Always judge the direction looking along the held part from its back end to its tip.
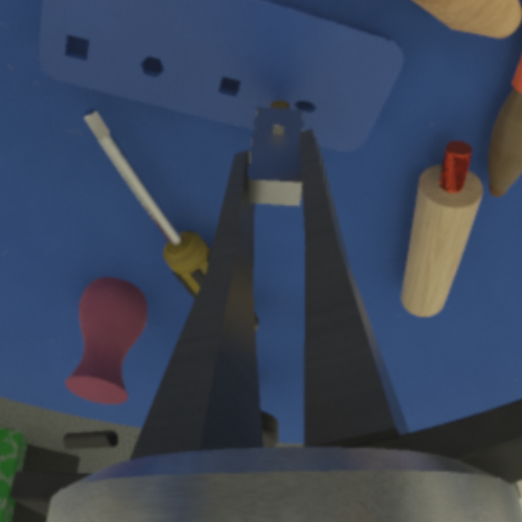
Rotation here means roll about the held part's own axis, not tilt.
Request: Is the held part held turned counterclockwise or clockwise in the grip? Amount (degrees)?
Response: clockwise, 24°
